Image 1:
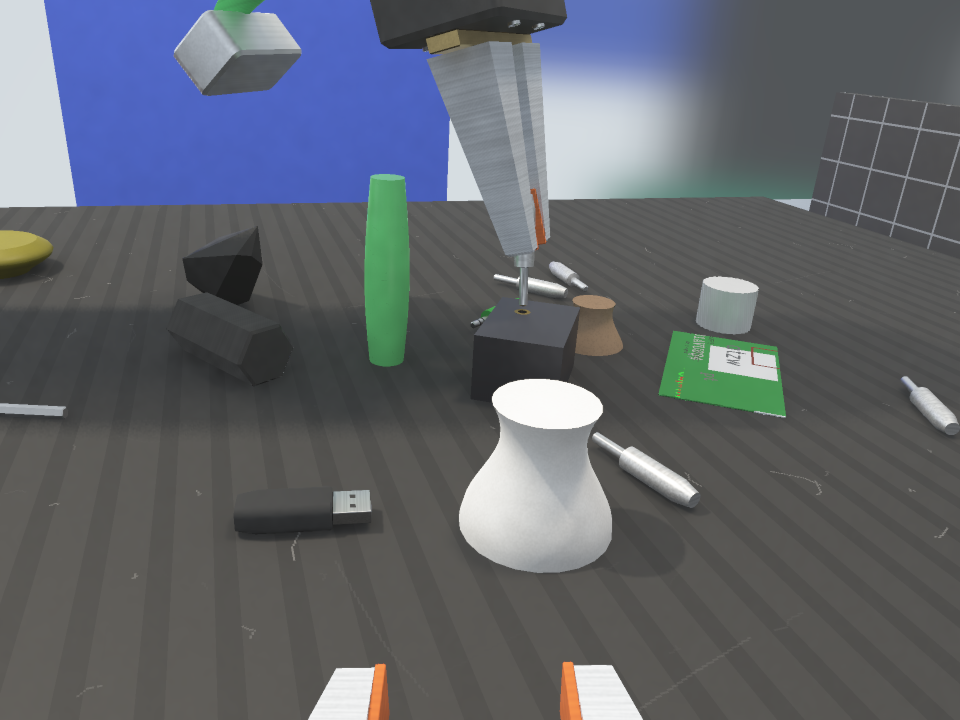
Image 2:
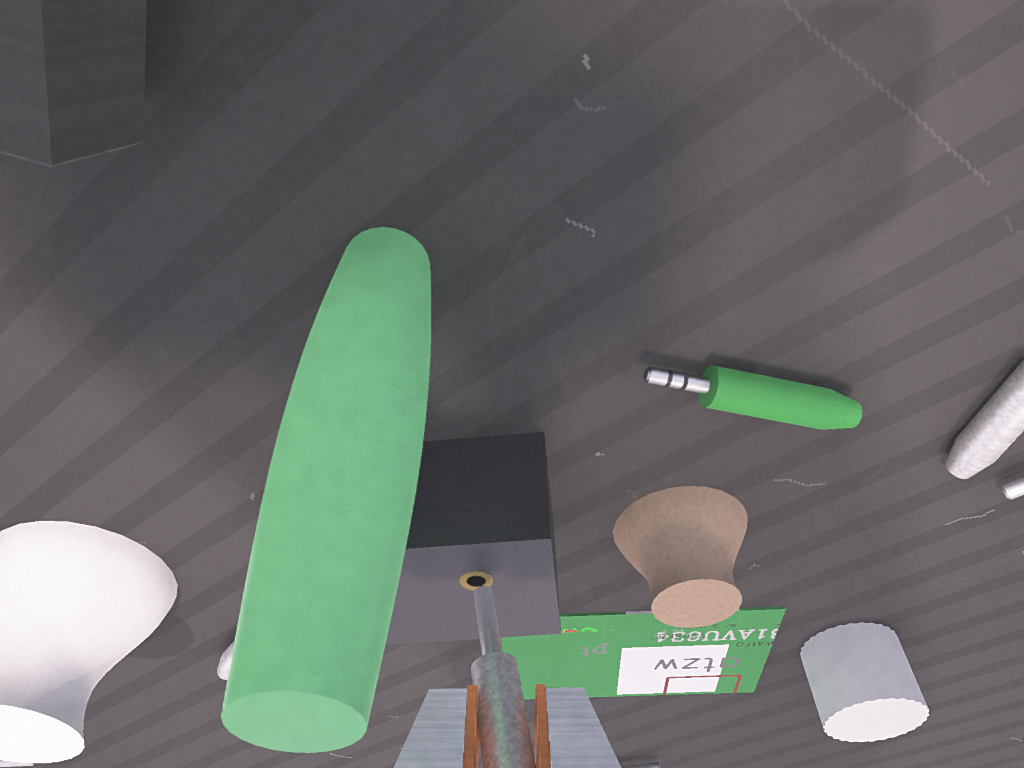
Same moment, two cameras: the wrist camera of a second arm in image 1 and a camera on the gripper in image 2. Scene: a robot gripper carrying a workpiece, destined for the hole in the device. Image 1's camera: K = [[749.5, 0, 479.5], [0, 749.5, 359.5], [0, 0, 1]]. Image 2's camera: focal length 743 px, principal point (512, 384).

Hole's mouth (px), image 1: (522, 311)
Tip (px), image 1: (523, 305)
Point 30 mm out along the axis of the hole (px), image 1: (527, 247)
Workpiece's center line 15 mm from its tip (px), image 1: (523, 272)
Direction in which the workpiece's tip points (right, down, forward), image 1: [-0.01, 0.97, 0.24]
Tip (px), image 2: (482, 590)
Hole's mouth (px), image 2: (476, 581)
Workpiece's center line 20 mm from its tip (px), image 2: (495, 675)
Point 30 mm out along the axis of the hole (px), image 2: (472, 723)
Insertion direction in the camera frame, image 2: [-0.01, -0.67, 0.74]
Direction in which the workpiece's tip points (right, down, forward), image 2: [-0.15, -0.59, 0.79]
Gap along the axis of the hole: 2.4 mm
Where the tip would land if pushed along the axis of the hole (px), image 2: (482, 580)
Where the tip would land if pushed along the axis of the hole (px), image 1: (522, 310)
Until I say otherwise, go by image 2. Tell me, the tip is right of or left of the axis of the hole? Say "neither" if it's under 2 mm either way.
neither
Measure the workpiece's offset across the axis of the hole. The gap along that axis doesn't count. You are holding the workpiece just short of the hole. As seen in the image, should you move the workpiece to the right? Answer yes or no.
No
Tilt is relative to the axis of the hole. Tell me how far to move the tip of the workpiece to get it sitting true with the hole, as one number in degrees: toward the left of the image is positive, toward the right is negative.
-8°
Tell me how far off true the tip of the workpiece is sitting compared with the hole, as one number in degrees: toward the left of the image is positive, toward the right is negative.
8°
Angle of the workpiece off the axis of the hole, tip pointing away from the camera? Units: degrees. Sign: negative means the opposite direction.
6
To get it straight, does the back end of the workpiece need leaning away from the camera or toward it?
Away from the camera
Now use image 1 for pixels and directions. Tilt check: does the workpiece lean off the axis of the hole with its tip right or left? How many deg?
3° right
